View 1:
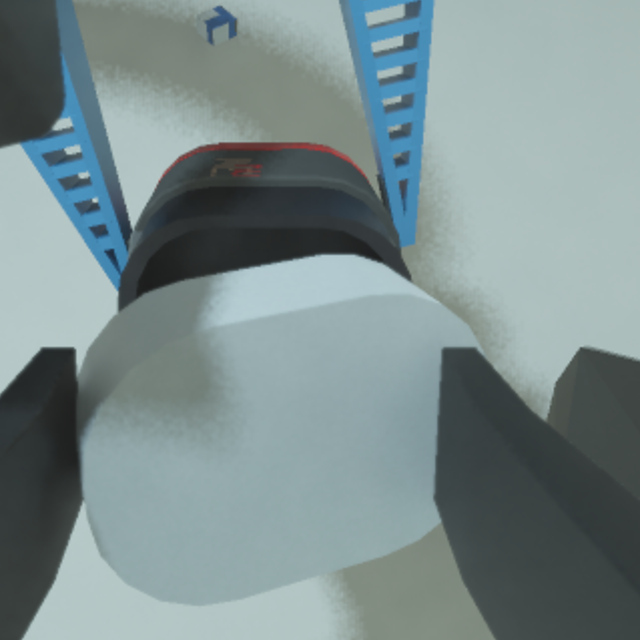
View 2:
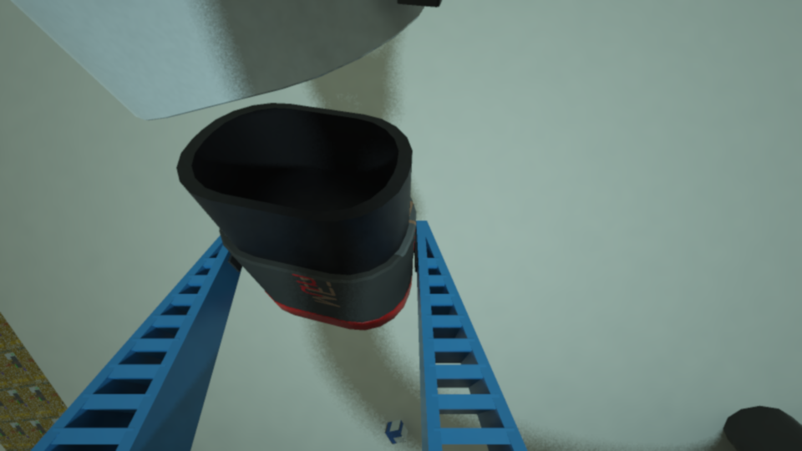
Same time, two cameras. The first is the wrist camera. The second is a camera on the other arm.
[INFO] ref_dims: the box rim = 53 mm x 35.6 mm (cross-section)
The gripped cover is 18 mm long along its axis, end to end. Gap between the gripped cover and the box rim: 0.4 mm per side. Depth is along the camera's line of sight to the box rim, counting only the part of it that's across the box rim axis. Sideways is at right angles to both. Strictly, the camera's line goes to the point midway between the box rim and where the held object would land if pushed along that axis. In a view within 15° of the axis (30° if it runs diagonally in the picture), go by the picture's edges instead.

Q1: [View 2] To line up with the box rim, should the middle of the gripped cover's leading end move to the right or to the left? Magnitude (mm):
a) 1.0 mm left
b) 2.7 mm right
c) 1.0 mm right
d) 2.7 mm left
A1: d

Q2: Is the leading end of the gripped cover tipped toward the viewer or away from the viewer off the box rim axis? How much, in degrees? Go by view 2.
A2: Toward, 10 degrees

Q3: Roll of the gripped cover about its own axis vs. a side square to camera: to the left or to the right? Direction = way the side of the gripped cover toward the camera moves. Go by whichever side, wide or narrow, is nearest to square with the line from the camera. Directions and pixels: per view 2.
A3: Left

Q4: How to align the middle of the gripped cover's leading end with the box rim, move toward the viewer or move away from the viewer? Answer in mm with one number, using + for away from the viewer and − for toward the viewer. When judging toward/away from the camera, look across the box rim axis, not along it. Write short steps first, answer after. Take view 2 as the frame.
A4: View 2: leading end at [276, 46], box rim at [297, 151]
View 1: leading end at [263, 387], box rim at [265, 311]
Let g be the gap along the axis, d the offset away from view 2's camera, and s the offset to the right in view 2
s ≈ 2.7 mm
In view 2 it looks 18.2 mm out along the axis: 0.8 g + 0.6 d - 0.01 s = 18.2
In view 1 it looks -0.6 mm across the axis (right is positive): 0.57 d - 0.82 s = -0.6
Solving: g = 20.7 mm, d = 2.8 mm
Final answer: -2.8

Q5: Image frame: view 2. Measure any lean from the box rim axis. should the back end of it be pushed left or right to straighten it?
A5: right

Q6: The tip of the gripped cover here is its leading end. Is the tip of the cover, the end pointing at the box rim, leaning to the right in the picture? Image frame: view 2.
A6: Yes

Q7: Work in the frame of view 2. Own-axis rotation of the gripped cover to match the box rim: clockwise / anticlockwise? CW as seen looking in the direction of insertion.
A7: Clockwise

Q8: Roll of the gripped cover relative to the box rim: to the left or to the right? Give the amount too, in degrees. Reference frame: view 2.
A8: Right, 5 degrees

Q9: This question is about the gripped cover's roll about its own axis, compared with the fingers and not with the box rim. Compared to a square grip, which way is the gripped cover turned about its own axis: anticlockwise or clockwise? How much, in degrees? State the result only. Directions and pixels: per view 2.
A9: Anticlockwise, 5 degrees
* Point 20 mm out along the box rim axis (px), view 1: [266, 362]
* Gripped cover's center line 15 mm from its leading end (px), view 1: [296, 438]
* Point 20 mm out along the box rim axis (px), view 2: [264, 60]
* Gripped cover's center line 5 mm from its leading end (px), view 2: [258, 13]
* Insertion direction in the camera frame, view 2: [0.00, 0.59, 0.81]
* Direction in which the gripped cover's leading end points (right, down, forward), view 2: [0.28, 0.61, 0.74]
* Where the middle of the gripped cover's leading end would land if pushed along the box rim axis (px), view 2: [306, 142]
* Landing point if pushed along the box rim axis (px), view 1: [262, 331]
